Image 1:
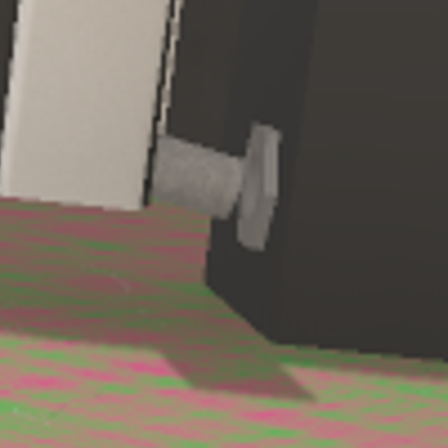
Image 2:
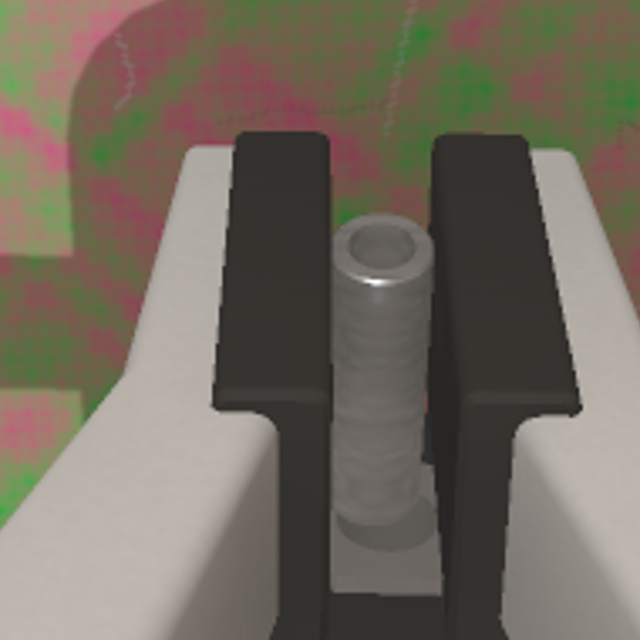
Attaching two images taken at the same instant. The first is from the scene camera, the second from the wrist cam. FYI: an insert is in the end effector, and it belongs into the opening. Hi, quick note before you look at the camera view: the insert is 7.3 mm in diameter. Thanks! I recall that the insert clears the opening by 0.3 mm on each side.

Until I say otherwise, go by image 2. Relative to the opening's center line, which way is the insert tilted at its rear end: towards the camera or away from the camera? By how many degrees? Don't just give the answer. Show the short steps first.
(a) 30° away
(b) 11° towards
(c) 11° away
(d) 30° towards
If it were straight, the insert would be seen about 52° from end-on
It's seen about 41° from end-on
Its rear end leans 52 - 41 = 11° towards the camera, so its tip points away from the camera
Answer: b

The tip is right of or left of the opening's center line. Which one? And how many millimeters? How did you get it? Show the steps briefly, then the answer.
Tip at (372, 488), opening at (387, 517)
Gap along the axis ≈ 2.3 mm
Pushed straight in, it lands at (371, 512)
Its miss has a component of 15.9 px left
Scale that way ≈ 12.79 px/mm
Offset = 15.9 / 12.79 = 1.2 mm
Answer: 1.2 mm left

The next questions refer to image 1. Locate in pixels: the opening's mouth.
(251, 185)

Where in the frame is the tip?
(233, 189)

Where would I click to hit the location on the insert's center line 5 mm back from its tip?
(192, 177)

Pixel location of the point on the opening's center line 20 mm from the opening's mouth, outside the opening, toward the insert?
(82, 167)

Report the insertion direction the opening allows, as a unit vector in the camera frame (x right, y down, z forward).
[0.99, 0.11, 0.04]

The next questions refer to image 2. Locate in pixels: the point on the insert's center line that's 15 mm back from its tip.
(377, 352)

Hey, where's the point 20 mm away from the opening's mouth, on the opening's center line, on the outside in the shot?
(395, 302)

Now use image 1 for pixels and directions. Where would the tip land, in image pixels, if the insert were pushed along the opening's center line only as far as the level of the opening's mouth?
(252, 191)

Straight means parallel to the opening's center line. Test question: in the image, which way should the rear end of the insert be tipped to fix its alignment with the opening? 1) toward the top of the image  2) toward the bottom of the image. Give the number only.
2

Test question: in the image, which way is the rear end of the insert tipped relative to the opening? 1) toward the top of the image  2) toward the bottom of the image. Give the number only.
1
